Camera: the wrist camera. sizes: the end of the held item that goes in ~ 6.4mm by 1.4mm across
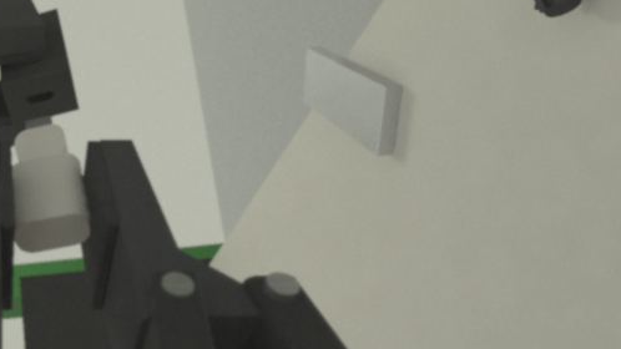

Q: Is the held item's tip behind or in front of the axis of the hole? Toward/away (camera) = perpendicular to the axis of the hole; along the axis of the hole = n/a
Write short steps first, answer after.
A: Tip at (38,120), hole at (40,98)
Gap along the axis ≈ 8.8 mm
Pushed straight in, it lands at (36,102)
Its miss has a component of 3.6 px away from the viewer
Scale that way ≈ 3.54 px/mm
Offset = 3.6 / 3.54 = 1.0 mm
Answer: behind

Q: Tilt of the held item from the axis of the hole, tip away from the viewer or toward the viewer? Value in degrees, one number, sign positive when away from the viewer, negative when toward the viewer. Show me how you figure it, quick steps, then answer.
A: If it were straight, the held item would be seen about 31° from end-on
It's seen about 31° from end-on
Its rear end leans 31 - 31 = 0°
Answer: 0
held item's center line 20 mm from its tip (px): (44,169)
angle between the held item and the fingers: 0°
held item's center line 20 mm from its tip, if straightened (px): (44,169)
